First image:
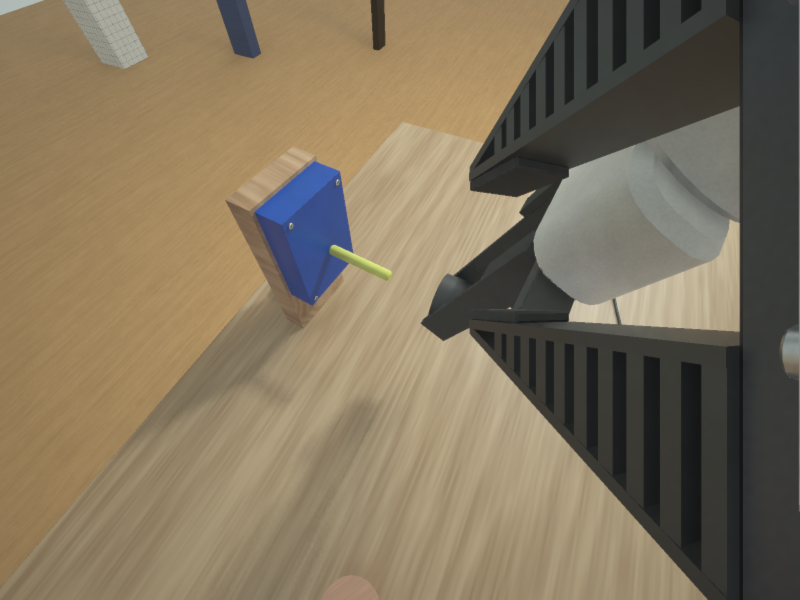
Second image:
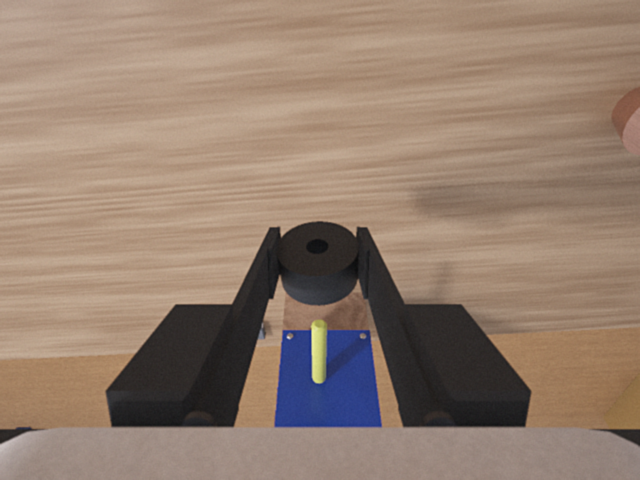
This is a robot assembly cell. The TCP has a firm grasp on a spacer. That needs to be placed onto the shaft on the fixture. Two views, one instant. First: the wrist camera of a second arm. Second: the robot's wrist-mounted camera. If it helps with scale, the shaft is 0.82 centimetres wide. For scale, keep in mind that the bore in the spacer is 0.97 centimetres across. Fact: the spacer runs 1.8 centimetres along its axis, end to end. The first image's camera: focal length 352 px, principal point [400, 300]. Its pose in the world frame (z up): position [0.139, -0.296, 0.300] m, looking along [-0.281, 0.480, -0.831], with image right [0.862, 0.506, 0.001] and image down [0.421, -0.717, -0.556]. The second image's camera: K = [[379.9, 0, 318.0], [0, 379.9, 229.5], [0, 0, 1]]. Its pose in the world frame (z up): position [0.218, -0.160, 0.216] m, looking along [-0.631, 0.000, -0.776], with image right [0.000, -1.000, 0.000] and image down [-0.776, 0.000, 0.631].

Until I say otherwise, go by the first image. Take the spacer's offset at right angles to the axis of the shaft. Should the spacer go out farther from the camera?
Yes
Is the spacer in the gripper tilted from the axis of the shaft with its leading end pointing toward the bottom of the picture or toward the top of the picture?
down
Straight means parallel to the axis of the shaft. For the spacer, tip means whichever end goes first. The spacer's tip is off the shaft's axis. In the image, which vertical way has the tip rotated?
Down
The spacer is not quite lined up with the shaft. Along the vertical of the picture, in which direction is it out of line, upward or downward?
Upward
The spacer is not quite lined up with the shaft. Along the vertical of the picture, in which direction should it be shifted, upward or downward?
Downward
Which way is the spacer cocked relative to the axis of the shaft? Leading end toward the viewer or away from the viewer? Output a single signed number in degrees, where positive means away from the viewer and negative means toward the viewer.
-2
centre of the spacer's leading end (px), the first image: [438, 296]
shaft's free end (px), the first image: [390, 276]
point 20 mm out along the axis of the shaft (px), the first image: [413, 287]
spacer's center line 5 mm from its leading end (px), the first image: [444, 299]
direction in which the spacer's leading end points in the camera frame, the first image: [-0.89, -0.38, 0.26]
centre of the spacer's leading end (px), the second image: [319, 276]
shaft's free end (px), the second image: [319, 323]
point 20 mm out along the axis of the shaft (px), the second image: [319, 299]
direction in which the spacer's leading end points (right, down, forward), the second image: [0.05, 0.77, 0.63]
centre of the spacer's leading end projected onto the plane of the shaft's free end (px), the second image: [319, 329]
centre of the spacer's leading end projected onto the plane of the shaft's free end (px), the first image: [390, 273]
